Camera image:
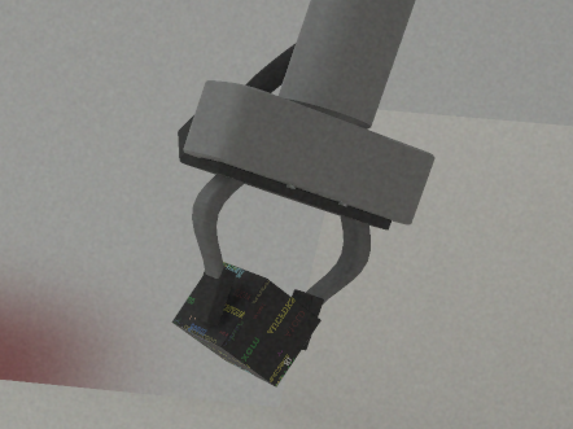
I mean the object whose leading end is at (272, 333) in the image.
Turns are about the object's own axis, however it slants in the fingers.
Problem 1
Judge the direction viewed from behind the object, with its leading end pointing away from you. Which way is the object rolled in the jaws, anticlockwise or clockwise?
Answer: Anticlockwise
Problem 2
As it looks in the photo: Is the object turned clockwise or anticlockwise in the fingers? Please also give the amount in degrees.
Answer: Clockwise, 18°
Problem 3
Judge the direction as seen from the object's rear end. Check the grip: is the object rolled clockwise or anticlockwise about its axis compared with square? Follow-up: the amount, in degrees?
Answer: Anticlockwise, 18°
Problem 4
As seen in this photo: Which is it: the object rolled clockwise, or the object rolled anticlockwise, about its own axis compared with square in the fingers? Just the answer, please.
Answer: Clockwise
